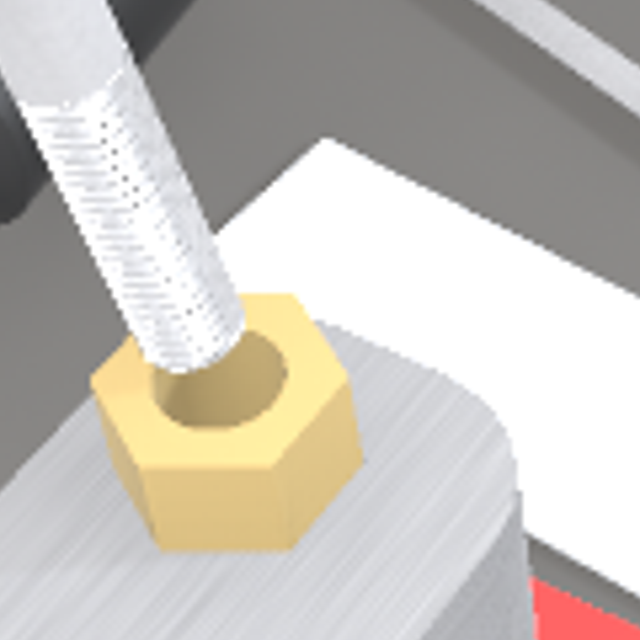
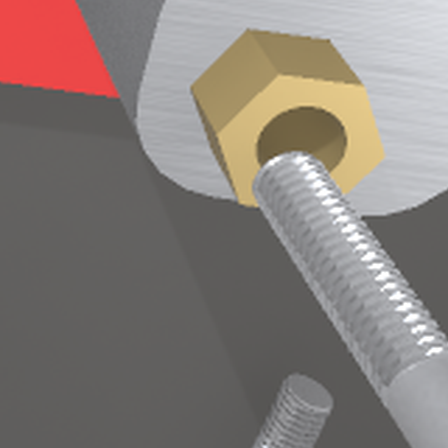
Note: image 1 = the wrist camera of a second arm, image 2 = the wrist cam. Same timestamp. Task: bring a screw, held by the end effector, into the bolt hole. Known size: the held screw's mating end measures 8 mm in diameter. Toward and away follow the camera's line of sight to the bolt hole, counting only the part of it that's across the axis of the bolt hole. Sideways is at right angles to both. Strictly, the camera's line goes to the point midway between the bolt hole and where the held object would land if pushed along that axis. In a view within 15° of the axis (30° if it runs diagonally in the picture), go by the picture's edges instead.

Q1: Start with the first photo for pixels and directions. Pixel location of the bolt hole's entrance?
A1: (219, 378)

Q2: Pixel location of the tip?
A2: (193, 329)

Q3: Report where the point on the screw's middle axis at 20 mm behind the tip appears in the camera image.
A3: (104, 143)

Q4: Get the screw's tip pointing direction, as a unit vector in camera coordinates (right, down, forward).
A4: [0.15, 0.63, 0.77]

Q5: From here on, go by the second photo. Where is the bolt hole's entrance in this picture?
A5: (301, 146)

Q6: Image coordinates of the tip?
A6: (286, 179)

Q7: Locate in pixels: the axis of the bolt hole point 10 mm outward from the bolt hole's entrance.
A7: (338, 203)

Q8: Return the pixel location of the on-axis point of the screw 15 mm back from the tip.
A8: (357, 284)

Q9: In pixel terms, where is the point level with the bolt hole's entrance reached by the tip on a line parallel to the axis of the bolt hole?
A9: (280, 168)

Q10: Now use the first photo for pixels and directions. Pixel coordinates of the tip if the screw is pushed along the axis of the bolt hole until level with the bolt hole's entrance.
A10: (197, 348)

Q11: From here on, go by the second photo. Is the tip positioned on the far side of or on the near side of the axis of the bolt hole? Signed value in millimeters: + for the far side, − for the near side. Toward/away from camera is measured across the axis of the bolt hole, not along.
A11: 1.3

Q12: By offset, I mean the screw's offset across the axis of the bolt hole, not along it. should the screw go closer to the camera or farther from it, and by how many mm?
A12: closer to the camera, 1.3 mm

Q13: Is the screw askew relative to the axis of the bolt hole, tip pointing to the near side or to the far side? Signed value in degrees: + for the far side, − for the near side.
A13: -8

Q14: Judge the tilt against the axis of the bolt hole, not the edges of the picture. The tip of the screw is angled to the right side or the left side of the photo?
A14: It is angled to the left side.

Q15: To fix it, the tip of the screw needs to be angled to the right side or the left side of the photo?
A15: It needs to be angled to the right side.

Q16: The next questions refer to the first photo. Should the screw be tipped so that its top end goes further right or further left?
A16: right

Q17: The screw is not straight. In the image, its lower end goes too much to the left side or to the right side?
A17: right
